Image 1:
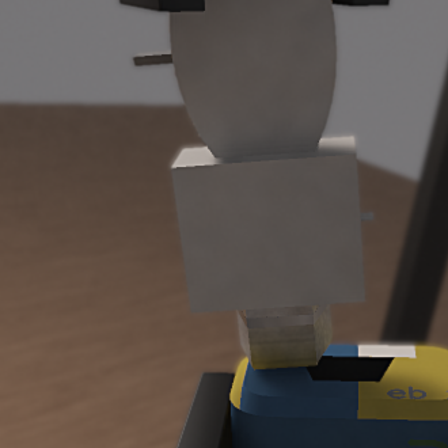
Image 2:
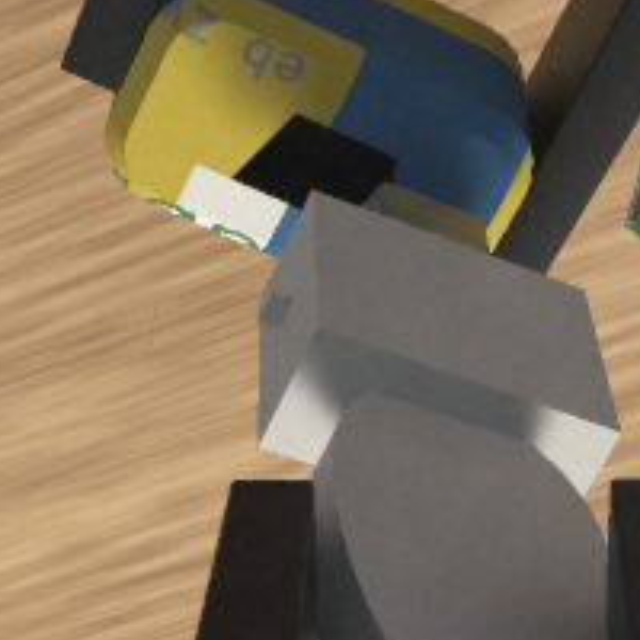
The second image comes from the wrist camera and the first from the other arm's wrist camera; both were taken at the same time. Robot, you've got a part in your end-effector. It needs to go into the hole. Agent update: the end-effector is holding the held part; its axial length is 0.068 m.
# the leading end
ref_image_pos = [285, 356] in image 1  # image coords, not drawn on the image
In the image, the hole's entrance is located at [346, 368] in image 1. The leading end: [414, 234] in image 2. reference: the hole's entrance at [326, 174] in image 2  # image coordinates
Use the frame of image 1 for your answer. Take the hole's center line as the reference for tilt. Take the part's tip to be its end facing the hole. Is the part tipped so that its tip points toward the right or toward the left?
Its tip points toward the right.

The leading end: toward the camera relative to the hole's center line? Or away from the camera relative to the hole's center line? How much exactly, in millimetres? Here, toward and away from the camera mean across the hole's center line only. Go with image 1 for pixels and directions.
Away, 2 mm

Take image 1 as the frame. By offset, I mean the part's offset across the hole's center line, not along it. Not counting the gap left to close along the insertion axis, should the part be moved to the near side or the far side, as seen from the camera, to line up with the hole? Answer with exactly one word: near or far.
near

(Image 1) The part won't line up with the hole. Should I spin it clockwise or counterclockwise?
Spin it 2° clockwise.

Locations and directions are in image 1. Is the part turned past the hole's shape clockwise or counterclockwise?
counterclockwise
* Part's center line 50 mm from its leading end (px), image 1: [256, 54]
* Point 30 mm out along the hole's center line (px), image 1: [348, 196]
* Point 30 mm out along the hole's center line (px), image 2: [312, 327]
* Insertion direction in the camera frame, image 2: [0.02, -0.46, 0.89]
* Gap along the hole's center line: 1 mm
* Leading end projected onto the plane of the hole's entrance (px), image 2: [414, 228]
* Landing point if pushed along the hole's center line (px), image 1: [285, 363]

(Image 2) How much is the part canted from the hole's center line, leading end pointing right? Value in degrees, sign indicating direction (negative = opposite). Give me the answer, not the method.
-4

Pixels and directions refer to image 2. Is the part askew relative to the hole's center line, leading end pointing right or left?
Left

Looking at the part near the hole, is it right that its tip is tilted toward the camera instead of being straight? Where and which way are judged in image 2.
Yes
